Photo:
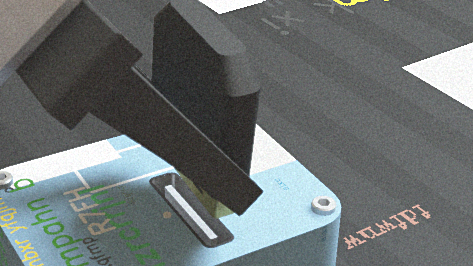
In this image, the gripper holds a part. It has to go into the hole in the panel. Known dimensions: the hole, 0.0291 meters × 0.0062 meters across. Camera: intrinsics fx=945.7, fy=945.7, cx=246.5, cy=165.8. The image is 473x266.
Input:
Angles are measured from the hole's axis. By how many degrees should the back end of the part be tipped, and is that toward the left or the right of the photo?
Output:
4°, toward the left.
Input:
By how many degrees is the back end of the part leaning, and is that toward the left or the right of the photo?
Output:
4°, toward the right.
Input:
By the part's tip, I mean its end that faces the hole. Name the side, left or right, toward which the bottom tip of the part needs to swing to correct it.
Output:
right
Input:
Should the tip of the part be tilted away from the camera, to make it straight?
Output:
No
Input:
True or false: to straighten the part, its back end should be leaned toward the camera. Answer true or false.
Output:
false
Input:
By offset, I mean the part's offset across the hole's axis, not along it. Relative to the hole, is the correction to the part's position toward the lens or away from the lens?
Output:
Toward the lens
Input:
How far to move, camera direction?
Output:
1 mm toward the camera.
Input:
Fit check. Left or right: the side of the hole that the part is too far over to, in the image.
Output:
Right
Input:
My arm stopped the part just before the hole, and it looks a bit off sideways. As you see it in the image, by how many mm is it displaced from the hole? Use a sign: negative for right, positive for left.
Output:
-1 mm
